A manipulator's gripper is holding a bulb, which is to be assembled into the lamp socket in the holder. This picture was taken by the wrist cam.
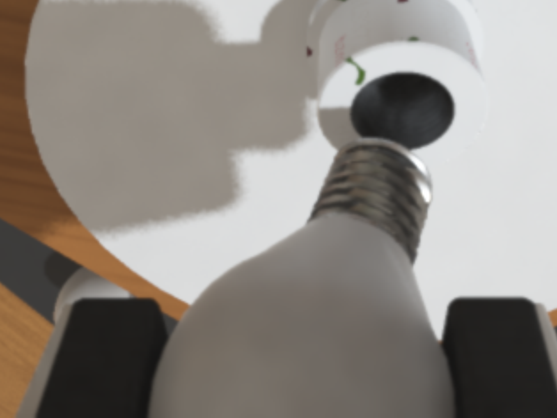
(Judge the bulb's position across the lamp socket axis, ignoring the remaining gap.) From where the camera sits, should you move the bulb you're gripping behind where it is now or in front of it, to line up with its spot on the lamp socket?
In front
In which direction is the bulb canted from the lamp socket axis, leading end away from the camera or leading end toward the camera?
away
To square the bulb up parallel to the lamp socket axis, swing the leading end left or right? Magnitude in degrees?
17° left
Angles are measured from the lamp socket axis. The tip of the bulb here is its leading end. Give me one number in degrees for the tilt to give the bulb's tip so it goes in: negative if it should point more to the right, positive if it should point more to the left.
+17°
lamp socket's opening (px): x=402, y=113
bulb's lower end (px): x=383, y=175
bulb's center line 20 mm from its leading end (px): x=338, y=305
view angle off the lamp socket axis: 42°
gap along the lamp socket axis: 7 mm
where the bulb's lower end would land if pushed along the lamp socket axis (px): x=380, y=139
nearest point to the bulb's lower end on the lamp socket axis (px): x=406, y=148
